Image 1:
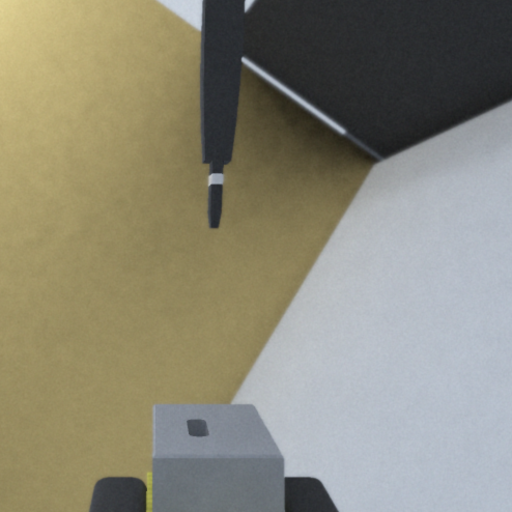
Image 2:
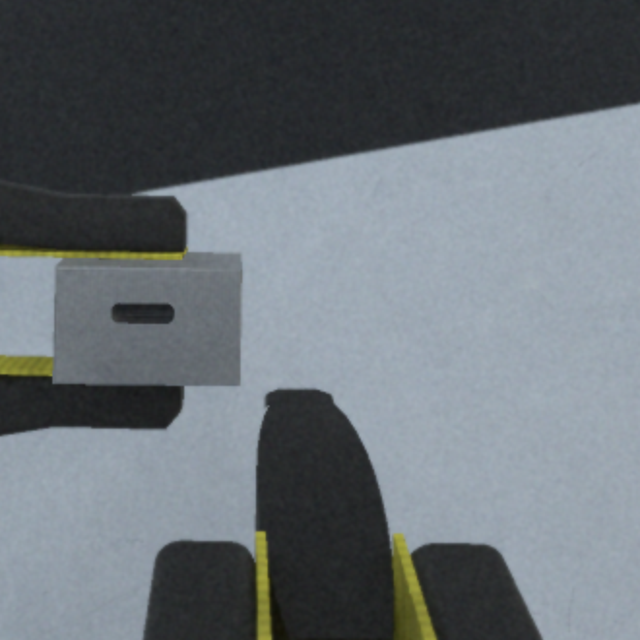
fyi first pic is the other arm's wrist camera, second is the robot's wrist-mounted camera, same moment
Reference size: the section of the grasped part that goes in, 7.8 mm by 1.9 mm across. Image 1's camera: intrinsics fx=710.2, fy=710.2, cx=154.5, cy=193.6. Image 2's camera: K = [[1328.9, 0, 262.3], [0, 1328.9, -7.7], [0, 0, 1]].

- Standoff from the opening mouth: 27.6 mm
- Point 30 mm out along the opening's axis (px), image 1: (196, 210)
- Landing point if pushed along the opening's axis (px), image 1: (214, 394)
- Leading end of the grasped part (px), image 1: (213, 228)
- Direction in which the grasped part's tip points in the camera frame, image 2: [-0.02, 0.01, 1.00]
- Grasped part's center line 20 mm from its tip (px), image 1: (218, 110)
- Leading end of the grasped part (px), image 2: (297, 394)
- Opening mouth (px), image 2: (142, 313)
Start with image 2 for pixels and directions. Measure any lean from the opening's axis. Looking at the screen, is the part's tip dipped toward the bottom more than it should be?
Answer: No
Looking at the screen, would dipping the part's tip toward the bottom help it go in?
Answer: Yes
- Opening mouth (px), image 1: (197, 427)
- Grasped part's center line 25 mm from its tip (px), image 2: (309, 468)
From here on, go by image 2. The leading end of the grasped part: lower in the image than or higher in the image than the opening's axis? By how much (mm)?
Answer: 4.4 mm lower
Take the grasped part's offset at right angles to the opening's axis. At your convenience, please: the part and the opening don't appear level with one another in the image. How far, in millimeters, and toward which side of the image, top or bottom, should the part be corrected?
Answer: Toward the top, 4.4 mm
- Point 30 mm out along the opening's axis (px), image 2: (124, 361)
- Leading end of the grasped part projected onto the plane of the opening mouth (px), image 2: (288, 344)
